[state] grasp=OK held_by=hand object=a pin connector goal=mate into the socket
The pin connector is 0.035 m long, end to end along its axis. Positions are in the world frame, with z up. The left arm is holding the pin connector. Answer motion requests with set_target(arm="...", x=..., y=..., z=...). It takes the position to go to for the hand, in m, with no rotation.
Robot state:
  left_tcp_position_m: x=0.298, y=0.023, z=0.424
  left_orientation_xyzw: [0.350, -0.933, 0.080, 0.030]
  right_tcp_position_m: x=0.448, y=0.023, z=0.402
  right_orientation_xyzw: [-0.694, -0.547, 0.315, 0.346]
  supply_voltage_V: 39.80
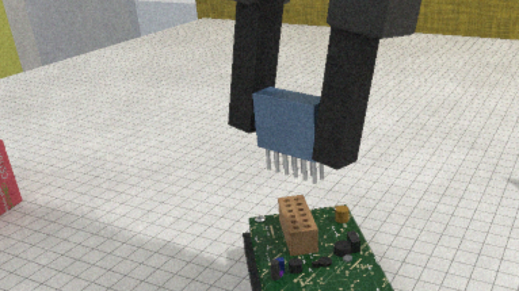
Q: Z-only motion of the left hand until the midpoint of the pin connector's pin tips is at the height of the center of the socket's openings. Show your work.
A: Now at x=0.298, y=0.023, z=0.424
Move by x=0.000, y=0.000, z=-0.021
x: 0.298 + 0.000 = 0.298
y: 0.023 + 0.000 = 0.023
z: 0.424 - 0.021 = 0.403
Answer: set_target(arm="left", x=0.298, y=0.023, z=0.403)
